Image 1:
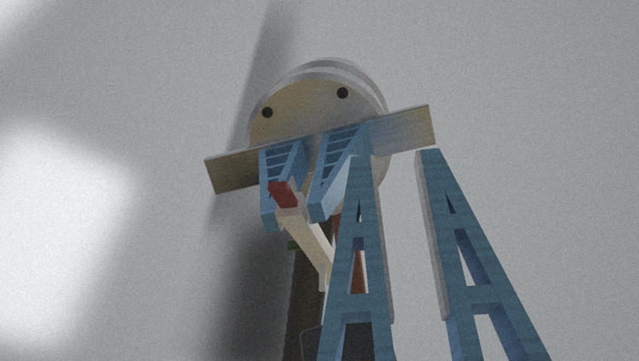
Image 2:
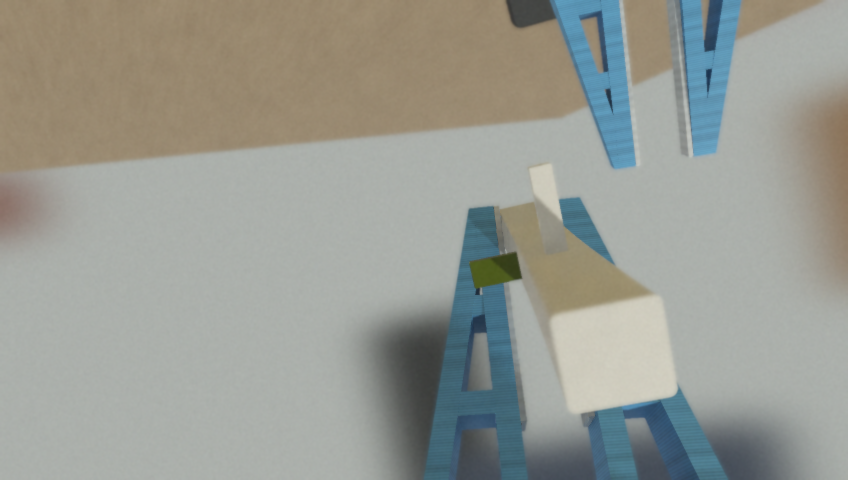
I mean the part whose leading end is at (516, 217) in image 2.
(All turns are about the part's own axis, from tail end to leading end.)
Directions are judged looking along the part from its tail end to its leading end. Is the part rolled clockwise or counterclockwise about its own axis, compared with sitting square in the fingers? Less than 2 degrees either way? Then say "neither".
counterclockwise
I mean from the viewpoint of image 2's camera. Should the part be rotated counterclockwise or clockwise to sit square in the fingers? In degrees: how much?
clockwise, 7 degrees
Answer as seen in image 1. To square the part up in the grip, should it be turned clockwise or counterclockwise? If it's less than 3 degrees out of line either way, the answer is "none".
counterclockwise
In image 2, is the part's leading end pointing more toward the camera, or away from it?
away
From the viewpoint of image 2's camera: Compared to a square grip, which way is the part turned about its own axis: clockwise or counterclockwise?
counterclockwise
